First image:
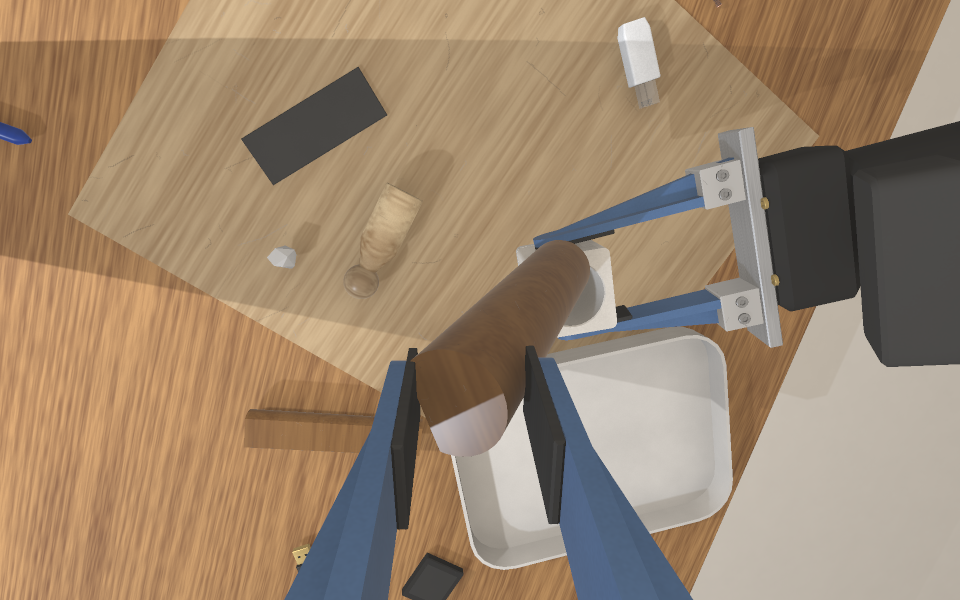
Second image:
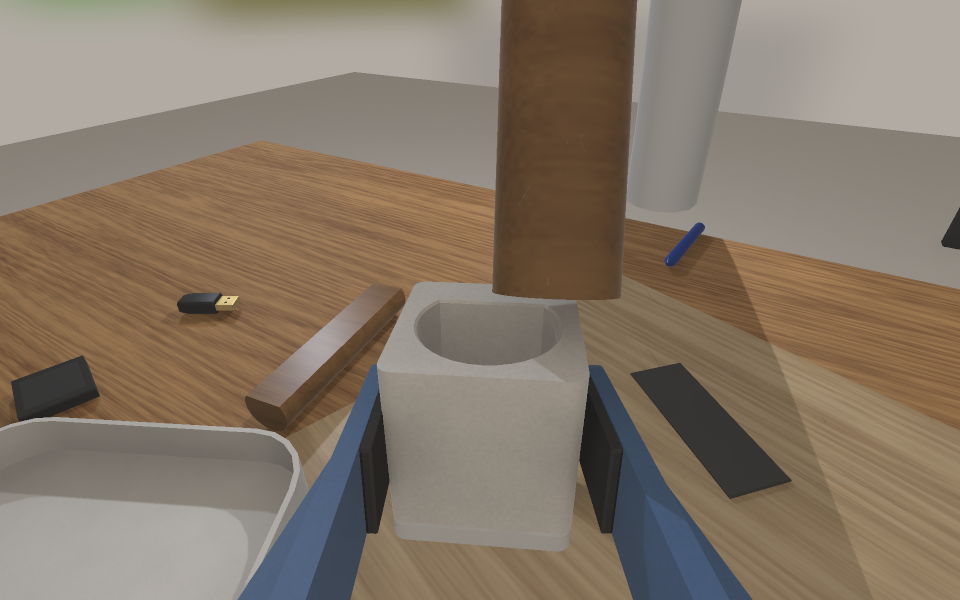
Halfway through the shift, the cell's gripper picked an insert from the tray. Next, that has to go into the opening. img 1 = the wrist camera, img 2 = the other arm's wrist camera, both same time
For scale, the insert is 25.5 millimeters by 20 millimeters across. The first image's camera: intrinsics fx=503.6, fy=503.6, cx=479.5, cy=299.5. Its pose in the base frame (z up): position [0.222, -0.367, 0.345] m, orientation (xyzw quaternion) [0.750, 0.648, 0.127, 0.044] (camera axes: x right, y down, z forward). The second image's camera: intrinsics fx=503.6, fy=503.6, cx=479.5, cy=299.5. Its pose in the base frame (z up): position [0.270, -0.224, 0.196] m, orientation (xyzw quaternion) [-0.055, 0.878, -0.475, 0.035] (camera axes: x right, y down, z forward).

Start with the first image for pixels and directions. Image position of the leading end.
[559, 269]
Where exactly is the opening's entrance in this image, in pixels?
[572, 294]
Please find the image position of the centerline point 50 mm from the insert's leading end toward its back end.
[529, 306]
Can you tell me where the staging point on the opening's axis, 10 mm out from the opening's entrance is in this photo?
[577, 300]
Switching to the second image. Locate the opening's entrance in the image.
[488, 323]
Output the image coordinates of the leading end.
[555, 294]
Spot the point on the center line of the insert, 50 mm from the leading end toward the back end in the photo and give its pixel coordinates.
[566, 35]
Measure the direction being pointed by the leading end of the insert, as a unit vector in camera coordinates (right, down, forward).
[-0.03, 1.00, 0.09]
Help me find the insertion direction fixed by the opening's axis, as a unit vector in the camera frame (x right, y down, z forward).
[0.00, 0.89, 0.45]
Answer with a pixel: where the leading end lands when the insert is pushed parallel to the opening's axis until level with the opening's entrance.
[553, 314]
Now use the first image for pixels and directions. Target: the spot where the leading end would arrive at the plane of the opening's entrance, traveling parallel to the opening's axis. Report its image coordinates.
[557, 267]
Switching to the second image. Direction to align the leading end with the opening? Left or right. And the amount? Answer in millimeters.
Left, 13.1 mm
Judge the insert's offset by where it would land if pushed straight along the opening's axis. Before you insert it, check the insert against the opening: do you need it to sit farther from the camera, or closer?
Closer
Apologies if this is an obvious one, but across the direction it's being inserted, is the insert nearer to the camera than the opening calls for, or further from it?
further
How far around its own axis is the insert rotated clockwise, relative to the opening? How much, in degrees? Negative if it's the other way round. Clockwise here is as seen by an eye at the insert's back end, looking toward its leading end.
-12
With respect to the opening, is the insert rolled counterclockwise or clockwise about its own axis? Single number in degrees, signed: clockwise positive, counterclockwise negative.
-12
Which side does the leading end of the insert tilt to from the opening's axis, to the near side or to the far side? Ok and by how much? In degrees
Near side, 22°
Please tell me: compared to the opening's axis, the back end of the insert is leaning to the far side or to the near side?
Far side
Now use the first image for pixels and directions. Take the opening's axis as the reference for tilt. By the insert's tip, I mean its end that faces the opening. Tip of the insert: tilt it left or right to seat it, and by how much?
Left by 22°
